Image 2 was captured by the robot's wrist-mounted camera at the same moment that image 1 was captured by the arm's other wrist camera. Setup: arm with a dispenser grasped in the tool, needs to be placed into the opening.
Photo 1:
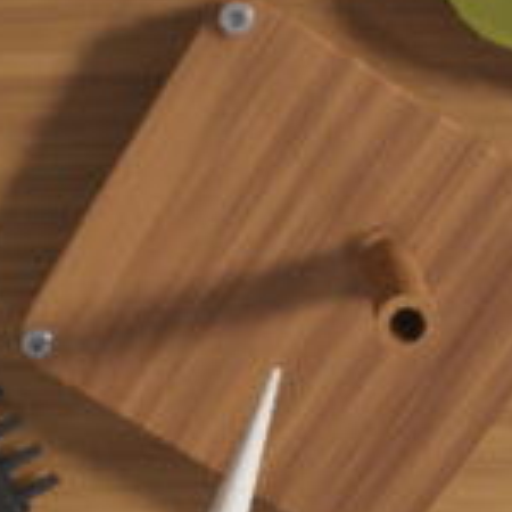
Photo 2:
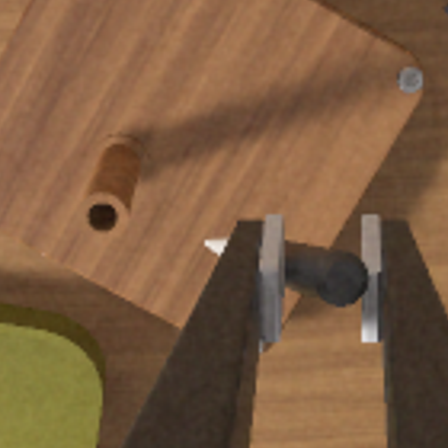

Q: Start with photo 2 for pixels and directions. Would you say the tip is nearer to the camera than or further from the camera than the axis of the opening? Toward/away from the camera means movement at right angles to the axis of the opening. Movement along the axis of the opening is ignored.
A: Nearer
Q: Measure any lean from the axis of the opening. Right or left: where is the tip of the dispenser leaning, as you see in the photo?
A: left
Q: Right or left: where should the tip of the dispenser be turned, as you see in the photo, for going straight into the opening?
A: right
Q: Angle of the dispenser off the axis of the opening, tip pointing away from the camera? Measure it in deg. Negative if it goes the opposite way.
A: +16
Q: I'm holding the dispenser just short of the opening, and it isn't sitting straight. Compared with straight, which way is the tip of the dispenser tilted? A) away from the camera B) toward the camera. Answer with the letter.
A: A
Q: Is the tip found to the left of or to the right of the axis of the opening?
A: Right
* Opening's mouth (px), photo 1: [407, 325]
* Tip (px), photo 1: [275, 371]
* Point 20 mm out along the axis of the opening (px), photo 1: [417, 359]
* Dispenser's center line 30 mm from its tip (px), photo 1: [237, 485]
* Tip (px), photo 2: [207, 242]
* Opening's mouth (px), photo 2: [102, 217]
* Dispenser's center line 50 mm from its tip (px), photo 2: [254, 255]
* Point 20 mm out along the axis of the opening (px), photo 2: [93, 246]
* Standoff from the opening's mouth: 24.3 mm
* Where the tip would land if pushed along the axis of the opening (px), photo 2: [207, 207]
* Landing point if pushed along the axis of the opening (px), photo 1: [276, 328]
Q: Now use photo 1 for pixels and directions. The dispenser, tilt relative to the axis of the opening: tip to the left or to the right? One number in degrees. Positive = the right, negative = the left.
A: +11
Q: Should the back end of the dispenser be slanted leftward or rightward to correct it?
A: It should be slanted rightward.
